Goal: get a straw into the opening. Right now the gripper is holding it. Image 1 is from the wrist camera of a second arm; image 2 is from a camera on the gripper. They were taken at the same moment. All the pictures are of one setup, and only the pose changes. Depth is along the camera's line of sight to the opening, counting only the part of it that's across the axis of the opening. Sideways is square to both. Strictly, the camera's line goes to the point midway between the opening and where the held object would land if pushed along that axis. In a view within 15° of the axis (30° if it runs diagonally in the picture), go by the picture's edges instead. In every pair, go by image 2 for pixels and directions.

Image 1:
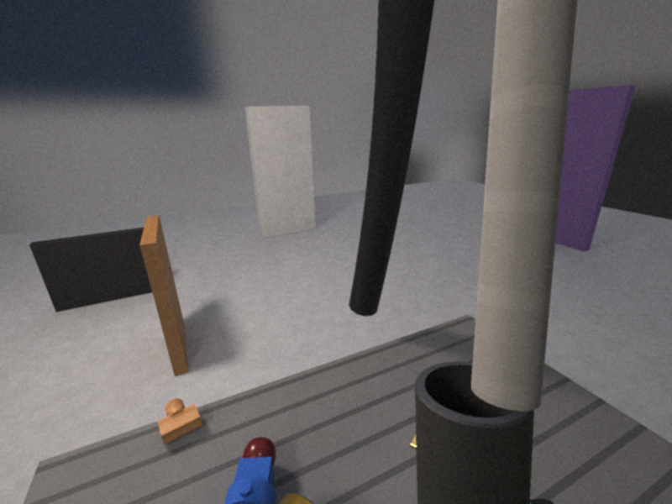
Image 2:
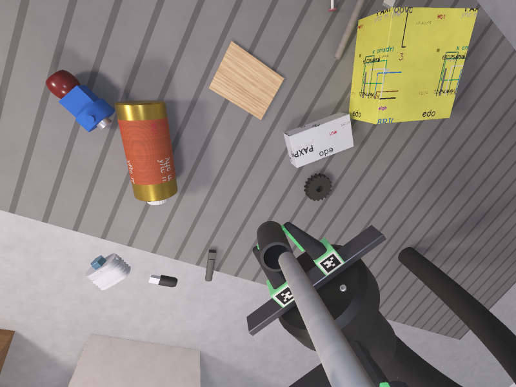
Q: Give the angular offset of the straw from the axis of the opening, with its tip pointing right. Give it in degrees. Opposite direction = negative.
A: -3
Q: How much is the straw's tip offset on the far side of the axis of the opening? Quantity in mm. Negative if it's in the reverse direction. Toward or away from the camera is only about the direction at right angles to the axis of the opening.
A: 3
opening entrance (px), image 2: (277, 257)

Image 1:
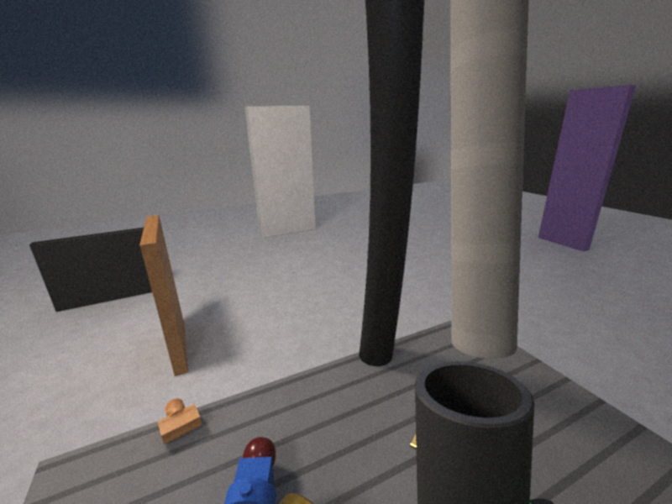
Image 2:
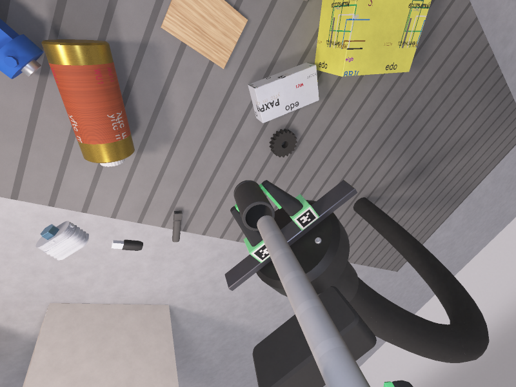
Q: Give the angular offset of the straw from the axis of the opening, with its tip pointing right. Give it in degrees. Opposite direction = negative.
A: 0
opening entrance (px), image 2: (259, 216)

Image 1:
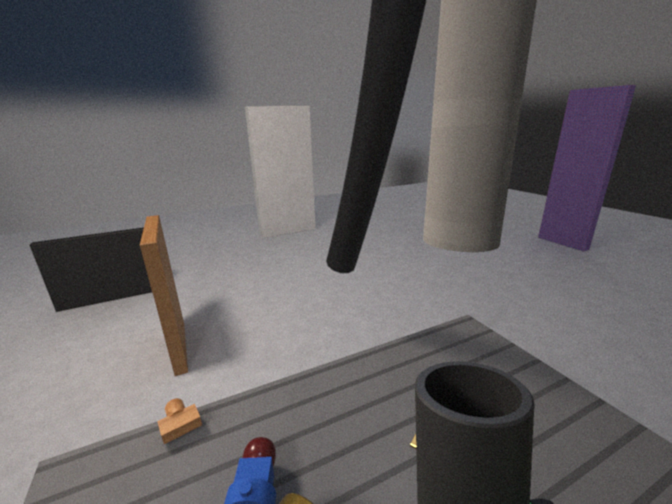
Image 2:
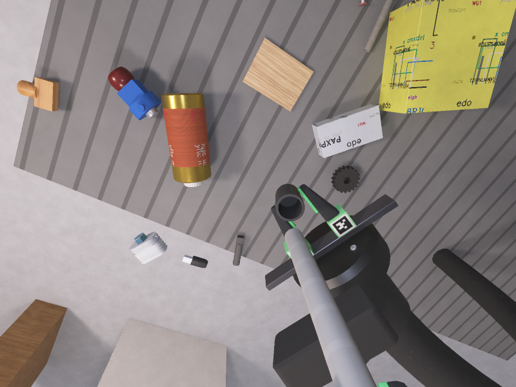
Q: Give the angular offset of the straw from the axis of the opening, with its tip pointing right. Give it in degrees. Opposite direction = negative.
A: -6
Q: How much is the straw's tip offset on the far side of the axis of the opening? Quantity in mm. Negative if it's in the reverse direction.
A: 9
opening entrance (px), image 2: (290, 207)

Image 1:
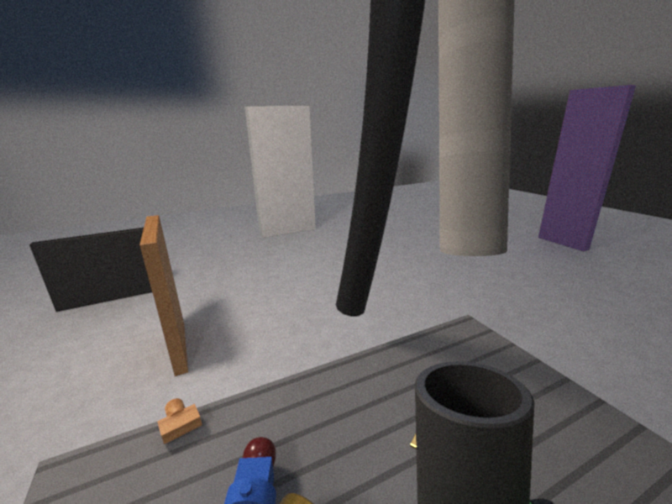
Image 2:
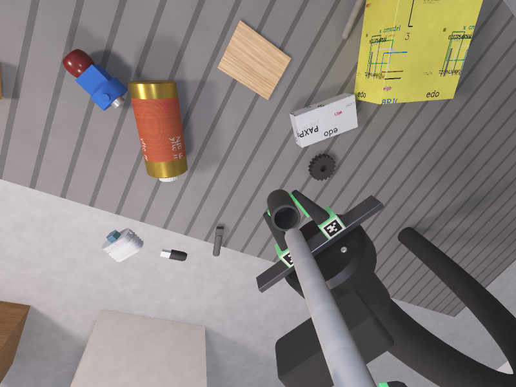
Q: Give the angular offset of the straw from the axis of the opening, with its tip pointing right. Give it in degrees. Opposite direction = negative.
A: 0
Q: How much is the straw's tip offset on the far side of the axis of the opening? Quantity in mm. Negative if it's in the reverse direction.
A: 0
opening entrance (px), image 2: (286, 218)

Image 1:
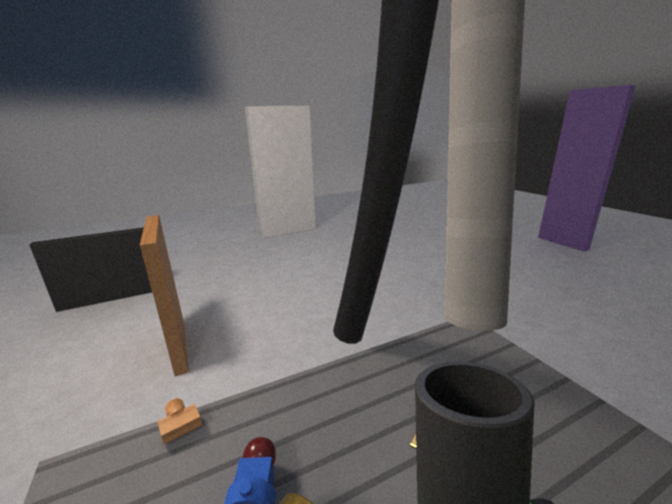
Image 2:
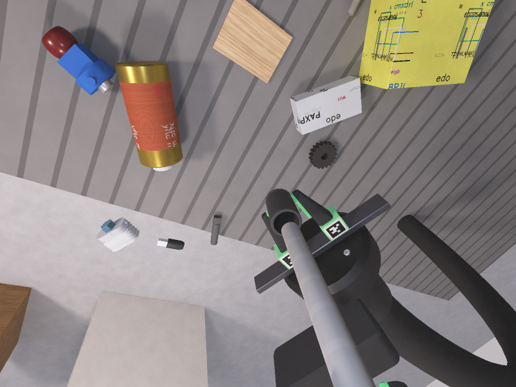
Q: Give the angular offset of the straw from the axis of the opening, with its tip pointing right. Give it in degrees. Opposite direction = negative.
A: -1
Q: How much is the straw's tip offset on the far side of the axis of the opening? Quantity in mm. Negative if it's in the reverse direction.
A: -2
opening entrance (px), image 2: (286, 223)
